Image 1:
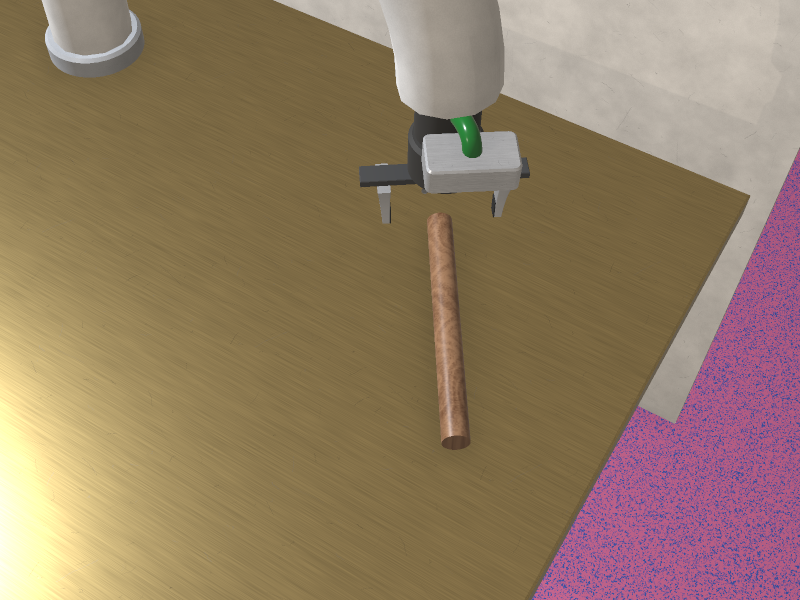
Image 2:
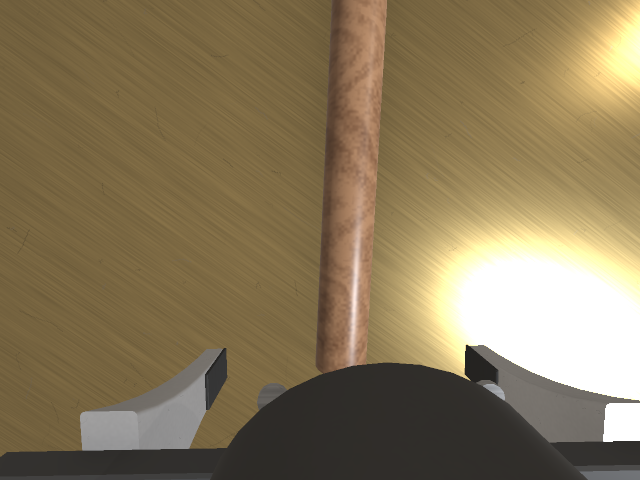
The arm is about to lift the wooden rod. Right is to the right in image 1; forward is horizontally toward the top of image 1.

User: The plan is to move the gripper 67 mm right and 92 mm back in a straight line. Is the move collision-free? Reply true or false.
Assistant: true
